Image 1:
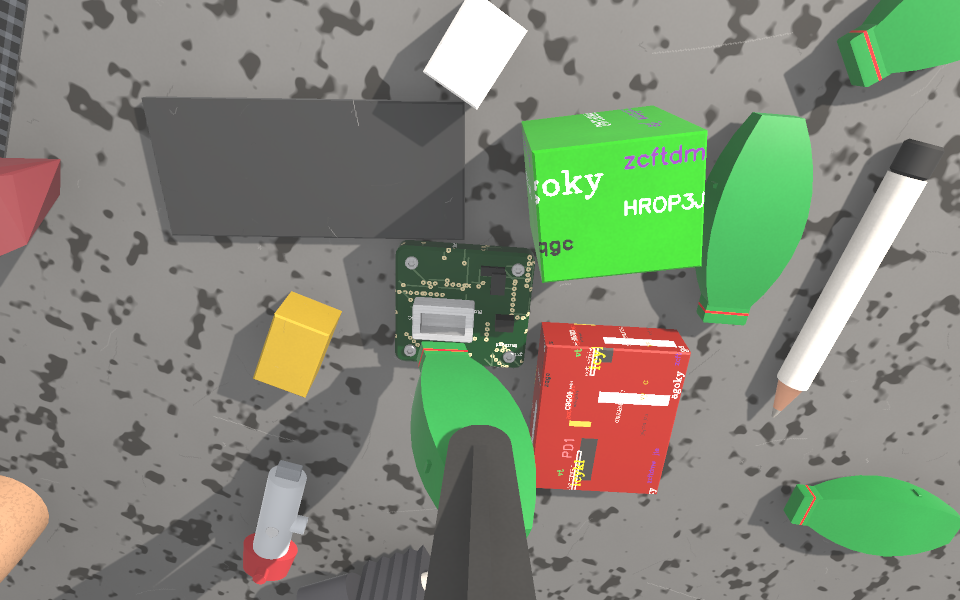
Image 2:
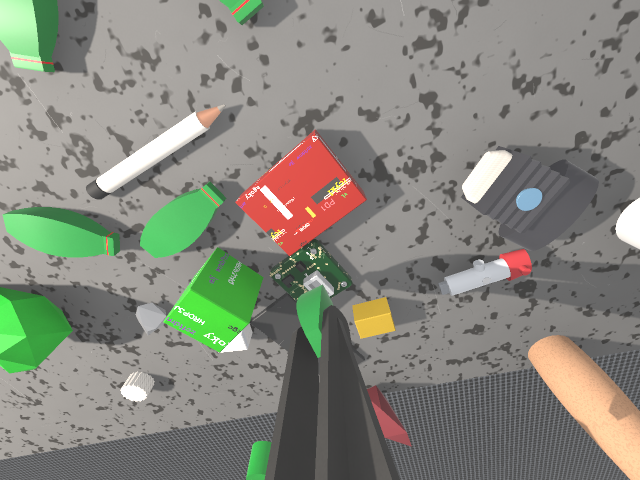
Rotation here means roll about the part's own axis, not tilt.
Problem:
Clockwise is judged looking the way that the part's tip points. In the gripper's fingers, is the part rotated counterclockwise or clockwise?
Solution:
clockwise
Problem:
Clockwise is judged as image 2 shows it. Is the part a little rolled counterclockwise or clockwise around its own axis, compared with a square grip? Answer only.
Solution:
clockwise
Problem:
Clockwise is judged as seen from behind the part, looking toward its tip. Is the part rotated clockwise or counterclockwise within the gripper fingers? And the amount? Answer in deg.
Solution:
clockwise, 14°
